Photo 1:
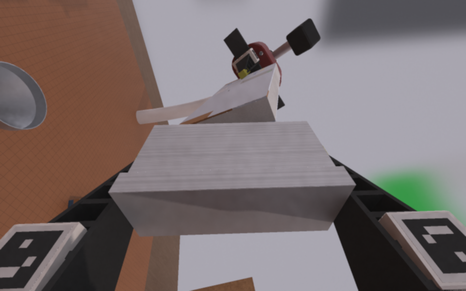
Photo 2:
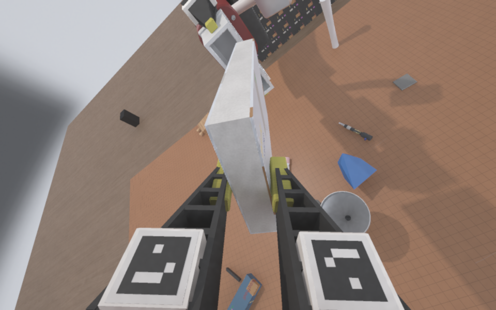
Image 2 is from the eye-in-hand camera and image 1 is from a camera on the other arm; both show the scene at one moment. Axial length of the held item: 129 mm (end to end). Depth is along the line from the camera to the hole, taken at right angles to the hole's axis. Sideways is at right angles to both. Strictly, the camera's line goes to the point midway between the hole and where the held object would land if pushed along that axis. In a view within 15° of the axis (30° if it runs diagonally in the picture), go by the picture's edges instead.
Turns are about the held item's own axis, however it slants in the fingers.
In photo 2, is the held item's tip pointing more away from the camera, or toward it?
away
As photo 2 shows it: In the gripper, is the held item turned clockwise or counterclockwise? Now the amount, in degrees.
counterclockwise, 13°
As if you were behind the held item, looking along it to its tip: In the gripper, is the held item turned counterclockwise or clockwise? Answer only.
counterclockwise
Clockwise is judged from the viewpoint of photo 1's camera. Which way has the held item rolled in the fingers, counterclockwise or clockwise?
clockwise
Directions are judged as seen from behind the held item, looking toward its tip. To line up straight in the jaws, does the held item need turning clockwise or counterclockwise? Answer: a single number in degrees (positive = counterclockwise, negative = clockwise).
-13
